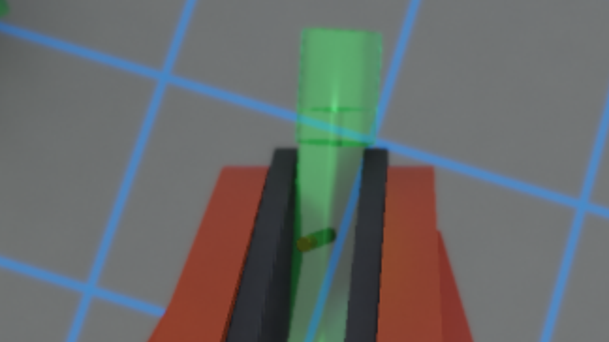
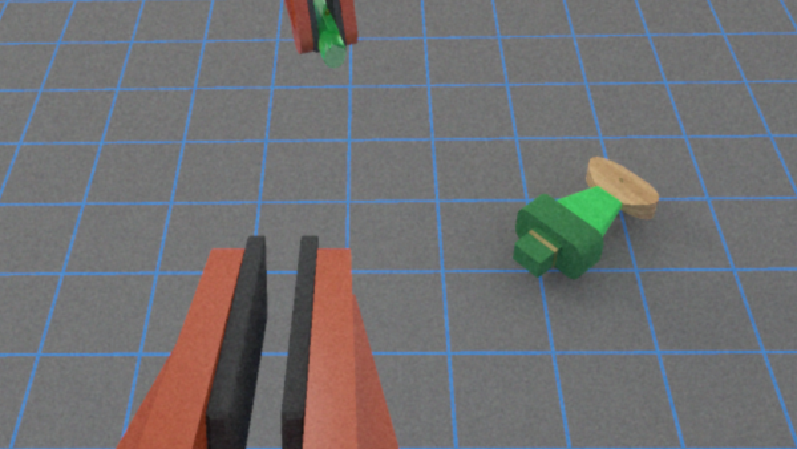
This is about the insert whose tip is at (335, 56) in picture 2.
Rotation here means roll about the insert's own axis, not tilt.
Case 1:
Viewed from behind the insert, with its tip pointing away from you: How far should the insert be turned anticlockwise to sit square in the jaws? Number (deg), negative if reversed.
-14

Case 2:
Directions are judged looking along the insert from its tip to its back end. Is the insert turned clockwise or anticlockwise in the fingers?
Clockwise

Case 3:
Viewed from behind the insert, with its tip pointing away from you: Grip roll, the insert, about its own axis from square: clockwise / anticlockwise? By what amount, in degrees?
Anticlockwise, 14°

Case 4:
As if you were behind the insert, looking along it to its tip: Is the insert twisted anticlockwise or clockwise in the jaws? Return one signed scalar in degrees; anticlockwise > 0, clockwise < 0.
14
